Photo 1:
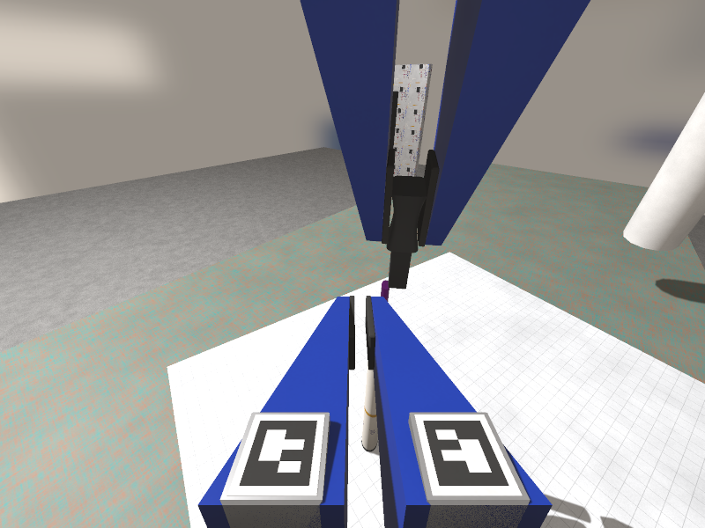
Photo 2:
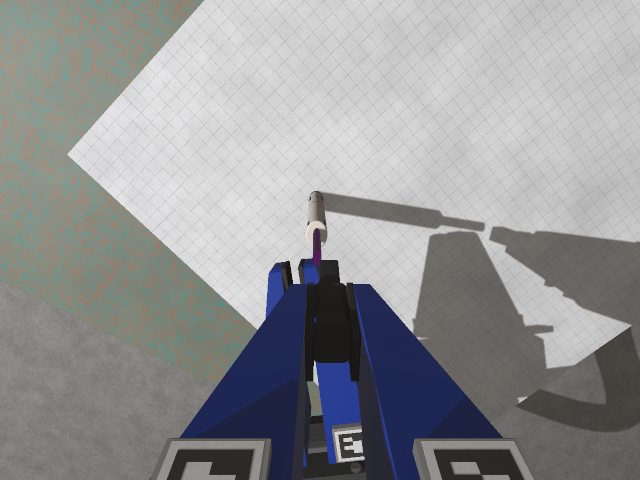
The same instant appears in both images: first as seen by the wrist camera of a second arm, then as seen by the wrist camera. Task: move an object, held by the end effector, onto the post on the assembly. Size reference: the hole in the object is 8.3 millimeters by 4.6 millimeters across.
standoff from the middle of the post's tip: 6.3 mm
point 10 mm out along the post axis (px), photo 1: (387, 267)
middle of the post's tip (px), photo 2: (317, 258)
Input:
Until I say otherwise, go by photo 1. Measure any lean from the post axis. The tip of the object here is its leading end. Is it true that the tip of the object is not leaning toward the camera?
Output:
Yes
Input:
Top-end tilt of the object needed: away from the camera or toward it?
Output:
The top end needs tilting 9° away from the camera.
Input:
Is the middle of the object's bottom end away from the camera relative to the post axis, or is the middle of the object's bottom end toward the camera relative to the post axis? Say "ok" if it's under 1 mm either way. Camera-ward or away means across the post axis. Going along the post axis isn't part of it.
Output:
toward
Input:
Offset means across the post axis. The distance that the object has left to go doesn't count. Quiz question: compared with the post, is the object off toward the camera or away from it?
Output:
Toward it
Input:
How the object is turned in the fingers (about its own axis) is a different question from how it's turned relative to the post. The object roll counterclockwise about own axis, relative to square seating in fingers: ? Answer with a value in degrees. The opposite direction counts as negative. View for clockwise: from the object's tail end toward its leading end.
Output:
0
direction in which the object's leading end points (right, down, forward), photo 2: [0.00, -0.42, 0.91]
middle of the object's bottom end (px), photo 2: (328, 271)
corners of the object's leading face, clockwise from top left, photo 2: (319, 259), (338, 259), (337, 283), (319, 283)
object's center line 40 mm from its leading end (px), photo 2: (331, 331)
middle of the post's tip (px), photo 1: (385, 284)
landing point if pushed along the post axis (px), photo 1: (395, 290)
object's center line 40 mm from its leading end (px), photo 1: (407, 201)
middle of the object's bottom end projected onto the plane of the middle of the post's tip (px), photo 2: (328, 266)
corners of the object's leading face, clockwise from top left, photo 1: (388, 270), (406, 272), (406, 289), (387, 288)
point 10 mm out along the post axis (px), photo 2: (317, 266)
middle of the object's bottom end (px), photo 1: (397, 279)
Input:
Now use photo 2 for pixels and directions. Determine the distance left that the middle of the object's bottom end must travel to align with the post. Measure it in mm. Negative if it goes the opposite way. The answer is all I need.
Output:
4.6
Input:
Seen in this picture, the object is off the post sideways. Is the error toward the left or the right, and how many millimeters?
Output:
Toward the right, 4.6 mm
